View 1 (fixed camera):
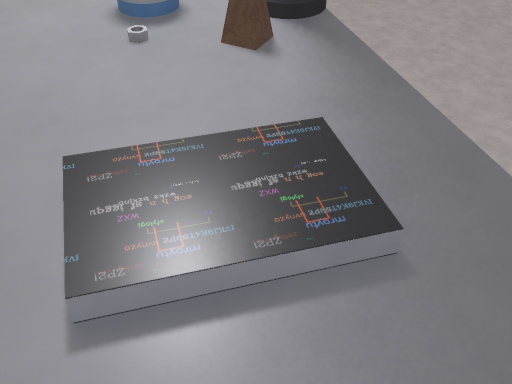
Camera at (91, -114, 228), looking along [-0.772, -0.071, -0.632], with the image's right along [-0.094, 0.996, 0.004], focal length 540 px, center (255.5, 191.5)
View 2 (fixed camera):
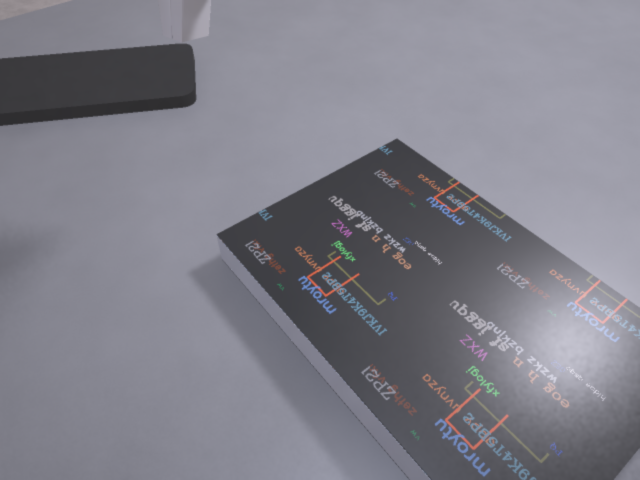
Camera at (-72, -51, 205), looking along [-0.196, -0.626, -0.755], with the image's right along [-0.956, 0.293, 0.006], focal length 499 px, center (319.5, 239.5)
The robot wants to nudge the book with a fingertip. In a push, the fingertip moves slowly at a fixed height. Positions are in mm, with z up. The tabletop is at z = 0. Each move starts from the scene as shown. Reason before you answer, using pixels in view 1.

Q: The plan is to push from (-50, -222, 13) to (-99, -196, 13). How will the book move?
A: Center of mass: (220, 201)
Path: (54, 345) to (137, 271)
Looking along the push, its line passes 1 mm left of the center of mass.
The fingertip meets that side 50° from head-on, so it slides along it, and the force ends up left of the center of mass.
That turns it clockwise.
Answer: It slides, and turns clockwise by about 10° (seen from above).

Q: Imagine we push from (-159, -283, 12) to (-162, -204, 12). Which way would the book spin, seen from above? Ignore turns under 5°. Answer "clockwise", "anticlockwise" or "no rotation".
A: Center of mass: (220, 201)
Path: (26, 191) to (150, 196)
Looking along the push, its line passes 1 mm right of the center of mass.
That leaves almost no lever to turn it.
Answer: no rotation
